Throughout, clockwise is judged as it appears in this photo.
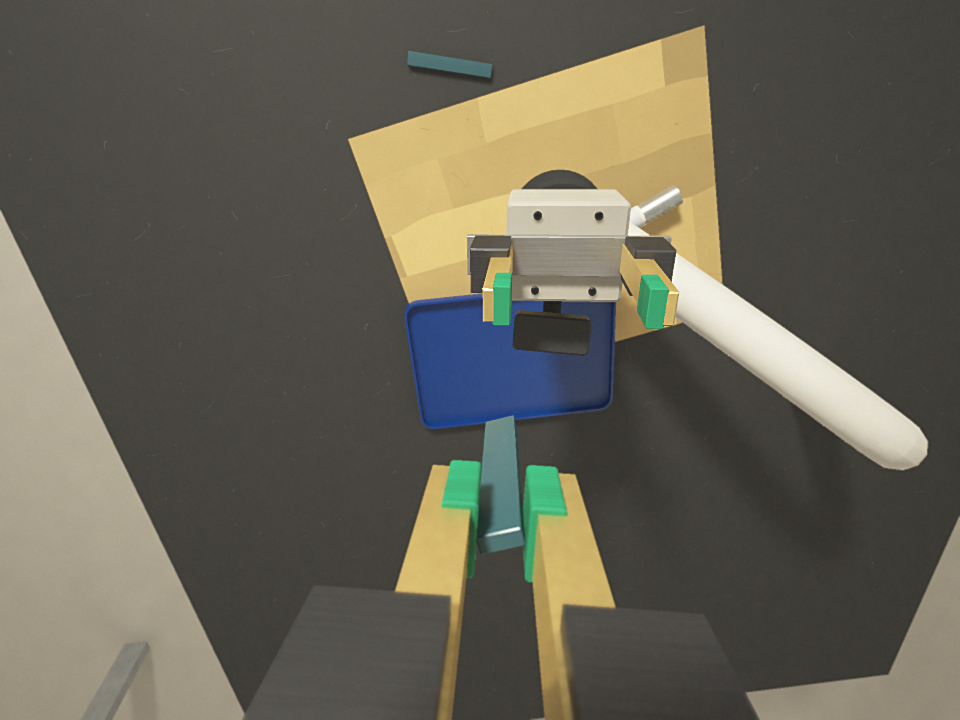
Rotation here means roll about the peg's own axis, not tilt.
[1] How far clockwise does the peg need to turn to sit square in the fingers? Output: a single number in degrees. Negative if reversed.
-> 18.3
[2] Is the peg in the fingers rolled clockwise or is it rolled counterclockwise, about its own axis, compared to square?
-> Counterclockwise
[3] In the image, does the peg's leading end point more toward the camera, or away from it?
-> Away
